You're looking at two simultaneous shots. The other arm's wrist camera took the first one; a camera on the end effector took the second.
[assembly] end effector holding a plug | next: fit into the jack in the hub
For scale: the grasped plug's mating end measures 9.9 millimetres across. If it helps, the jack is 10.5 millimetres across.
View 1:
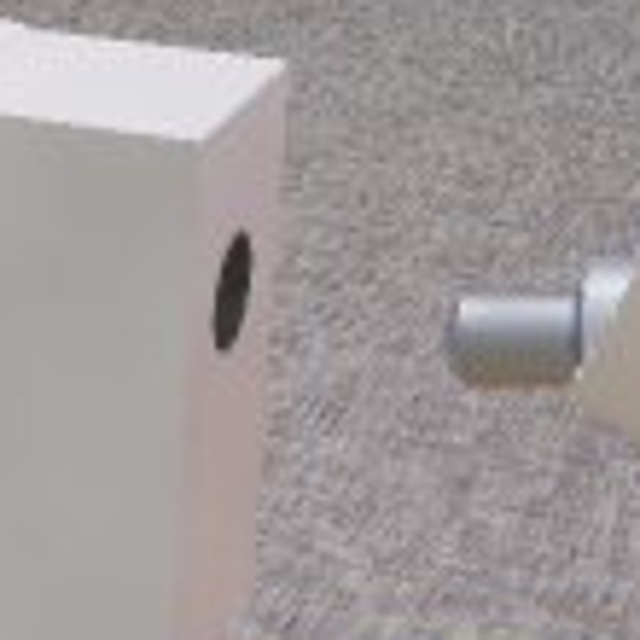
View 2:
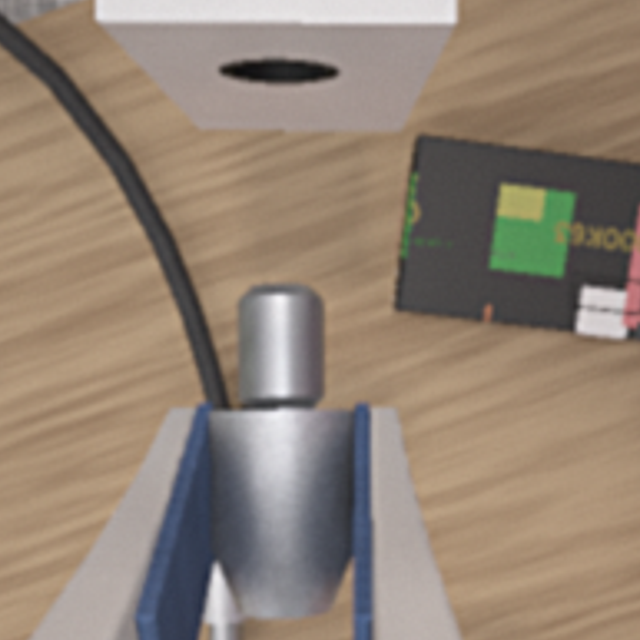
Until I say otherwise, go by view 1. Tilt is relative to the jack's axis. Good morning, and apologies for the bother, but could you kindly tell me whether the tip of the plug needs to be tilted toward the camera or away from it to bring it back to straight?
Toward
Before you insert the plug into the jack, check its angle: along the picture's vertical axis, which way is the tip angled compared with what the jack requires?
Down
